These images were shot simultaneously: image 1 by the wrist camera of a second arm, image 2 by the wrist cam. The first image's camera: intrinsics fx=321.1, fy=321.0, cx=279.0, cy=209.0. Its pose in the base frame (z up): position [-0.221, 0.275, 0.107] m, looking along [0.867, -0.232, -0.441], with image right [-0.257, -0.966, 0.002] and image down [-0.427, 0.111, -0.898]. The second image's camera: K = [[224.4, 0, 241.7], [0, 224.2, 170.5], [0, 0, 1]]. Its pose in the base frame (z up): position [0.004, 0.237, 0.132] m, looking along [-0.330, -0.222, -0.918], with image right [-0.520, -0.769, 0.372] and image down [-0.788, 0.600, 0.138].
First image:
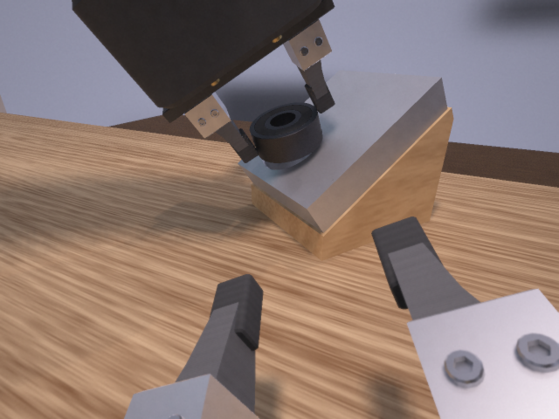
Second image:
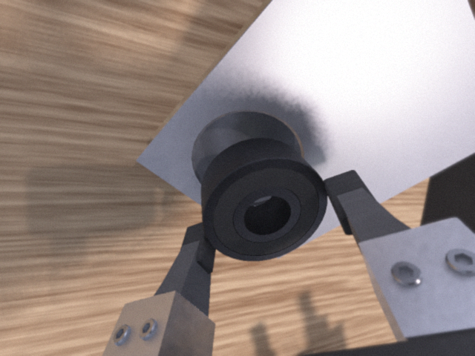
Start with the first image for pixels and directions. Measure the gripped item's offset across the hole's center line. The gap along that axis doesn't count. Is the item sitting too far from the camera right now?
No
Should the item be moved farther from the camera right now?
Yes
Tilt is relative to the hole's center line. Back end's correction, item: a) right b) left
b
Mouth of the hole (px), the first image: [291, 145]
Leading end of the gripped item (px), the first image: [289, 143]
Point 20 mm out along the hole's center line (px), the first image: [276, 121]
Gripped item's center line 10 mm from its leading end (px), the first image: [285, 128]
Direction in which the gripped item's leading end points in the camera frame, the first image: [0.27, 0.72, 0.64]
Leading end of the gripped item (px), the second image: [255, 189]
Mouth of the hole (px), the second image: [247, 164]
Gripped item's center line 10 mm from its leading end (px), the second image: [262, 204]
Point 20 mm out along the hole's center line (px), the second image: [247, 197]
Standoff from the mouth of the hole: 6.7 mm
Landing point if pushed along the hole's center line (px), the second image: [255, 179]
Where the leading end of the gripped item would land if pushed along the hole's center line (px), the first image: [294, 151]
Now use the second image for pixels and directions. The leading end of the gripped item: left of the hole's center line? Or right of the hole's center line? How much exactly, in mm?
Right, 3.0 mm
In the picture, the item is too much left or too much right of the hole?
Too much right
